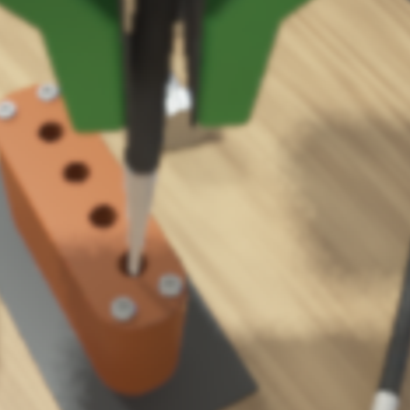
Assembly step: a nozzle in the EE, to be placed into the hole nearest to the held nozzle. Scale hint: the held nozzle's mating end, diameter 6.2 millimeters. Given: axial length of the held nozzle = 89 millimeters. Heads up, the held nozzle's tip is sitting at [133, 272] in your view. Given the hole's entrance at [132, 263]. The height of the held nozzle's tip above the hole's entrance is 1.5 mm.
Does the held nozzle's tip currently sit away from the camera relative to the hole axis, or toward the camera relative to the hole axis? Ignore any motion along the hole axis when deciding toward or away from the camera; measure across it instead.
toward
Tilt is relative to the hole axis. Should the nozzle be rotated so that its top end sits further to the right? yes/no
no
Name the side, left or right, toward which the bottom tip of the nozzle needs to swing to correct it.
right
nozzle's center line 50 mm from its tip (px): [146, 113]
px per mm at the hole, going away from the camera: 4.3
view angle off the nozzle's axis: 29°
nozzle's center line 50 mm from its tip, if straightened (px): [134, 121]
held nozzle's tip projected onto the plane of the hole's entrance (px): [133, 275]
